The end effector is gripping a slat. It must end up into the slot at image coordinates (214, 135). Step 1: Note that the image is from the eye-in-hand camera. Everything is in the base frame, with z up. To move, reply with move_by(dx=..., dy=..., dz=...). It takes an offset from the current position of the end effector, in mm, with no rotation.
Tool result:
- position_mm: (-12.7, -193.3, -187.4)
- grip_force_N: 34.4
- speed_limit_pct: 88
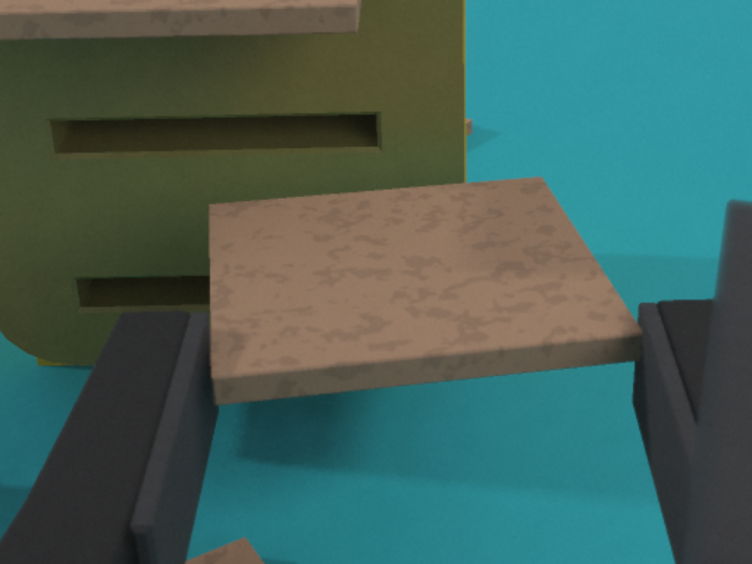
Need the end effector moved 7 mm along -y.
move_by(dx=0.0, dy=-7.0, dz=0.0)
